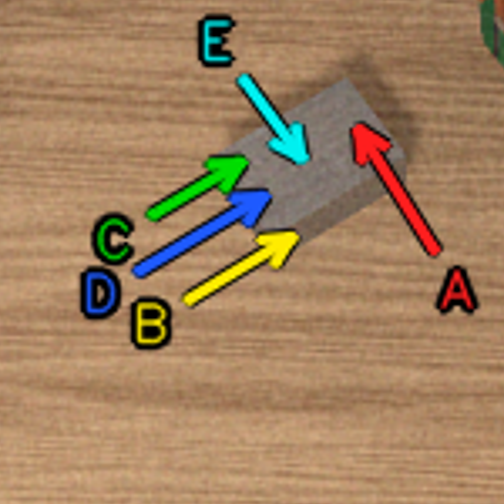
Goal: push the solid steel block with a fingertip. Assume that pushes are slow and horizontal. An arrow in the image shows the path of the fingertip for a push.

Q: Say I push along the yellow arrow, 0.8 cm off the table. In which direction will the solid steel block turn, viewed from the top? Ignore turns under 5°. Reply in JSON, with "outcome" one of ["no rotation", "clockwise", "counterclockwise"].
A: {"outcome": "counterclockwise"}
